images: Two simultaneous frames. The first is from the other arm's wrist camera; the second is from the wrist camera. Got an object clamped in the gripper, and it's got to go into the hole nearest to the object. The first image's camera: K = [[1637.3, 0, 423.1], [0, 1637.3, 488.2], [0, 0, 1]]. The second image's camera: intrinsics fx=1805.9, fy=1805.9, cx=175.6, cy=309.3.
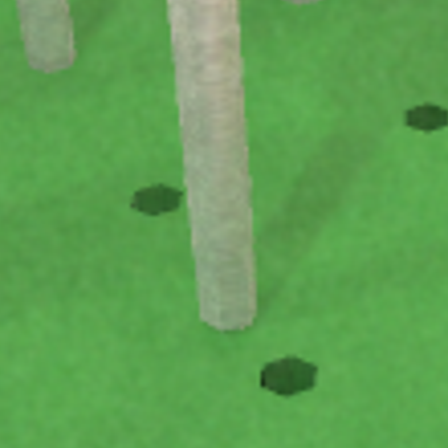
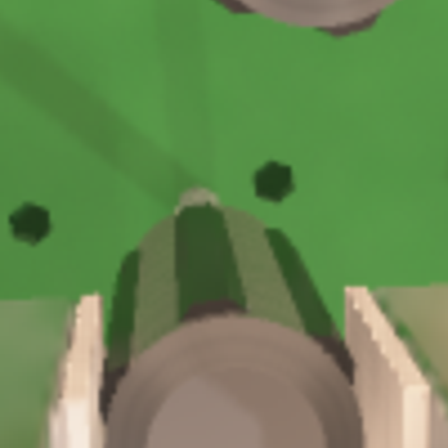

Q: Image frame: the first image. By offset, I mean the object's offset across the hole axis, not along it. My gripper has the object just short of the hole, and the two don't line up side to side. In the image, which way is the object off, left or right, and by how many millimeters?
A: Left, 6 mm

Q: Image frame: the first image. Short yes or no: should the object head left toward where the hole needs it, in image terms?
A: No

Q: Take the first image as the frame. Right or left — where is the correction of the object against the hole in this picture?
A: Right

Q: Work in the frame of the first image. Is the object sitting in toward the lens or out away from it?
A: out

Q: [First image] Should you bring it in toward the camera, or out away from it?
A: In toward the camera

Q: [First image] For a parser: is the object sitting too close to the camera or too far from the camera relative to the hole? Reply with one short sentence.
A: It is too far from the camera.
